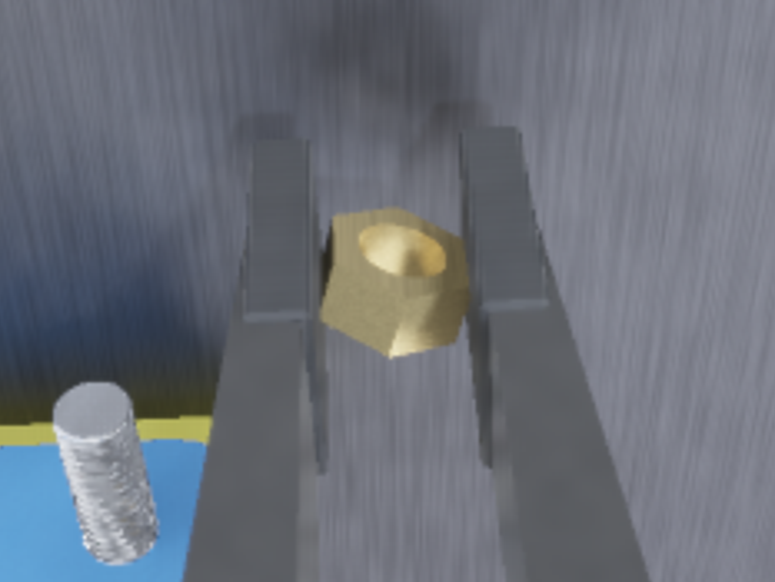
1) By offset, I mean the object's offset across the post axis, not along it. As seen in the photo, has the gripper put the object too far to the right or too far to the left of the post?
It has put it too far to the right.
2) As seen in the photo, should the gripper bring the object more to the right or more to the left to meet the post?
It should bring it more to the left.
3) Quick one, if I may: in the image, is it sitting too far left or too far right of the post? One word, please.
right
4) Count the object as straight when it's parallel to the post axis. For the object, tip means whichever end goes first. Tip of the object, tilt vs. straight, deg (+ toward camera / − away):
6°
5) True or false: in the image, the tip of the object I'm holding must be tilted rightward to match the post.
True
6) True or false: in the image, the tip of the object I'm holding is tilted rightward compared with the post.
False
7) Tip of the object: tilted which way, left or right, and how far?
18° to the left
